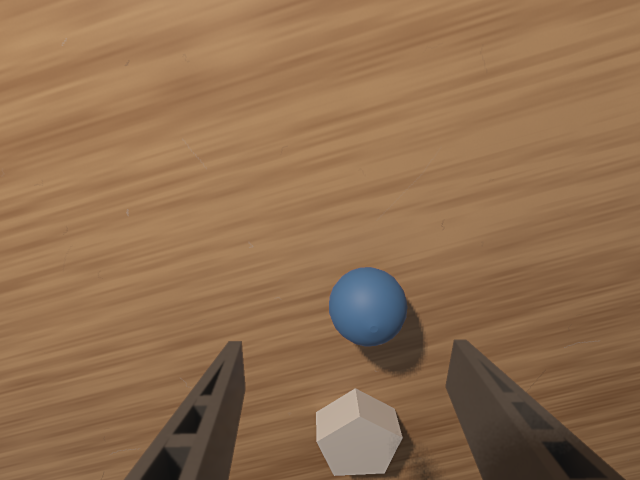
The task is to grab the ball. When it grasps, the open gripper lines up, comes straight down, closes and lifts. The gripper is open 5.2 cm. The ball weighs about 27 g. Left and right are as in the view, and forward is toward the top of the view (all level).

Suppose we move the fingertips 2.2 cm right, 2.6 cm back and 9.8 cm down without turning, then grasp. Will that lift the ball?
No

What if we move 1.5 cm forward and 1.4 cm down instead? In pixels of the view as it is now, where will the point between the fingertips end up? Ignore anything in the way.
[344, 284]

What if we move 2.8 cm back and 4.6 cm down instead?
[334, 341]

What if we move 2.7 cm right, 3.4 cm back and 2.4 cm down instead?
[416, 393]

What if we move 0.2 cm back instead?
[347, 372]

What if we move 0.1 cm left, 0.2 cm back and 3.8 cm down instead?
[334, 295]

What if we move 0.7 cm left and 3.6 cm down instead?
[318, 292]

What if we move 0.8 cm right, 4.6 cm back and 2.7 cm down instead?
[359, 413]
